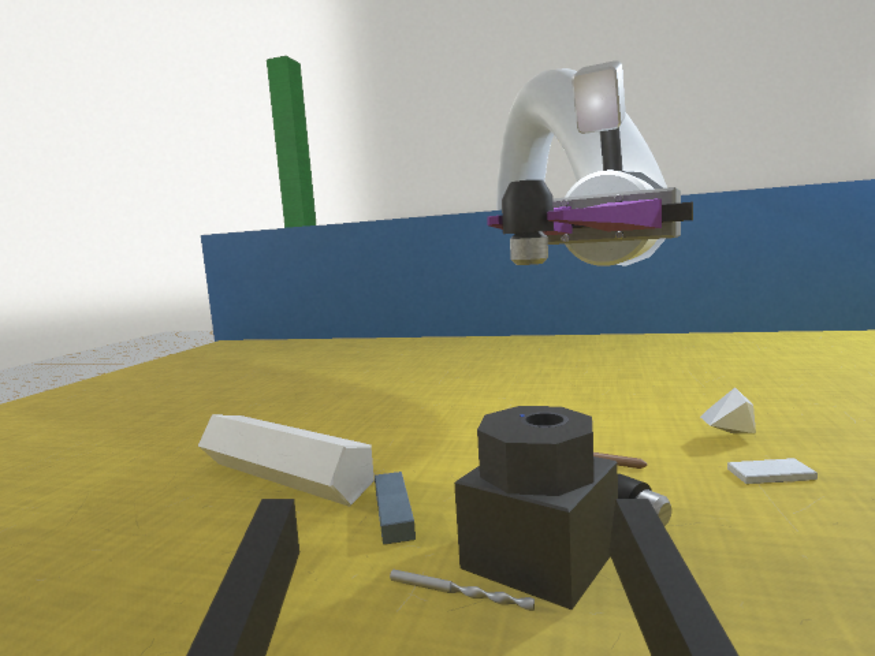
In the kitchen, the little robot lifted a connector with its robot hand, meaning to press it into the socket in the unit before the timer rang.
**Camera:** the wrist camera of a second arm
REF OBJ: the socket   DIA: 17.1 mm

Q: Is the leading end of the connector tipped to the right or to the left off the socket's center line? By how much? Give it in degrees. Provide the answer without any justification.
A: 0°

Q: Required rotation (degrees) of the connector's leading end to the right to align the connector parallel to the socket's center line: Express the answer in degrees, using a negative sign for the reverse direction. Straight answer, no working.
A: 0

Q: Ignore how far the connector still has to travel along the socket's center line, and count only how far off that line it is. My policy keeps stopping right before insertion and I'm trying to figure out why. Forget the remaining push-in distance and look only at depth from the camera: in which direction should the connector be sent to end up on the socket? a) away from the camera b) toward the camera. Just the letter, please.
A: b

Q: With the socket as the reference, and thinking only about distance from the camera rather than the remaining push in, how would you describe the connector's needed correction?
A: Closer to the camera

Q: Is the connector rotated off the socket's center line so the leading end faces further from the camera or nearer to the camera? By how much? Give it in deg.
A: 0°

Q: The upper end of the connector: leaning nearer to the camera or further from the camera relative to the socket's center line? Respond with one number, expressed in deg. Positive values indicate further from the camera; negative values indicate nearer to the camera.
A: 0
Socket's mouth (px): (544, 419)
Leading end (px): (529, 264)
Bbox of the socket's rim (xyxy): [525, 413, 563, 425]
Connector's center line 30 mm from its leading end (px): (527, 195)
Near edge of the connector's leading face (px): (529, 264)
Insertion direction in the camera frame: [0.07, 0.99, 0.16]
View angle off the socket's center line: 71°
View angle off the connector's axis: 87°
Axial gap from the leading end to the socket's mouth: 70.2 mm
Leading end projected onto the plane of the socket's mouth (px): (535, 414)
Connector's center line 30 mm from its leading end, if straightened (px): (526, 195)
